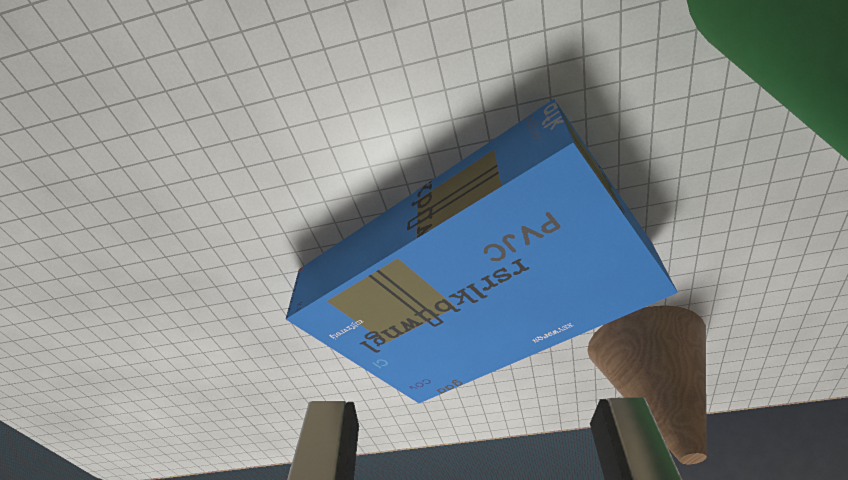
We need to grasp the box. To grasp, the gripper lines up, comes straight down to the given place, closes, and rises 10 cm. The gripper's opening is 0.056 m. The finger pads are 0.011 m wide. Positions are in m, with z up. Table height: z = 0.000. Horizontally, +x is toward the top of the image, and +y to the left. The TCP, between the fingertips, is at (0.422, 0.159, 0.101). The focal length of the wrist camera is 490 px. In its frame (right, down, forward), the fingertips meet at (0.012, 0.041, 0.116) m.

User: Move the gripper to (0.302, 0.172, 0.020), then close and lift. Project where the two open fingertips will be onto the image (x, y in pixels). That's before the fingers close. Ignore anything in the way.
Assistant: (369, 384) and (476, 382)

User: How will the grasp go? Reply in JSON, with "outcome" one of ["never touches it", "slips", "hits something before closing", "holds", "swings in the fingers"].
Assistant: {"outcome": "slips"}
